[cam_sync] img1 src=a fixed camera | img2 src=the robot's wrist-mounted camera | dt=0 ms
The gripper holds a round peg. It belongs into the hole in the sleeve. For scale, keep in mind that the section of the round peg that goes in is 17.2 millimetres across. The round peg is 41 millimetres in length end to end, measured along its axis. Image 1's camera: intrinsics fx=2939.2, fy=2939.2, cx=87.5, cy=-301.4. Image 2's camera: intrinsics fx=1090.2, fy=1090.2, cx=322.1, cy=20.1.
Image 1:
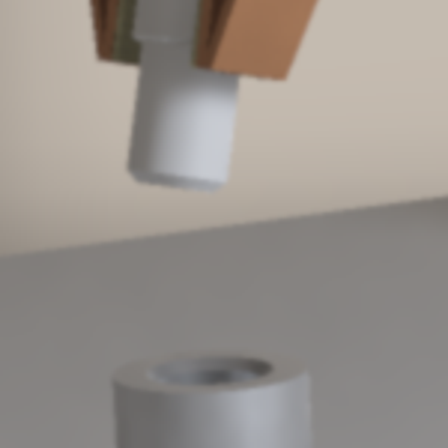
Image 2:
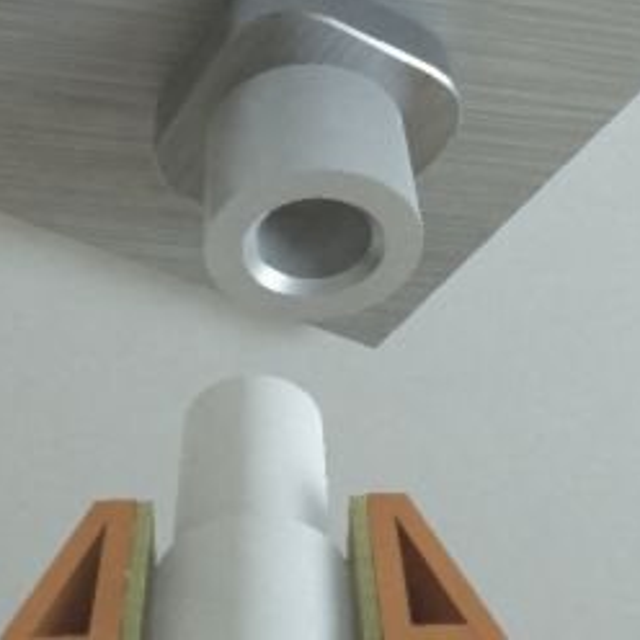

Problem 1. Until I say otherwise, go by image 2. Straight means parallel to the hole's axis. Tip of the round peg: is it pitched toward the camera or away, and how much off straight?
Away, 13°
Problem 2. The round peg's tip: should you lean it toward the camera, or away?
toward
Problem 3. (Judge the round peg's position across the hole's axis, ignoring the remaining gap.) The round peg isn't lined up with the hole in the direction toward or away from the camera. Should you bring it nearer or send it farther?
Farther
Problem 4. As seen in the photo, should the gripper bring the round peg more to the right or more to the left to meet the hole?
It should bring it more to the right.
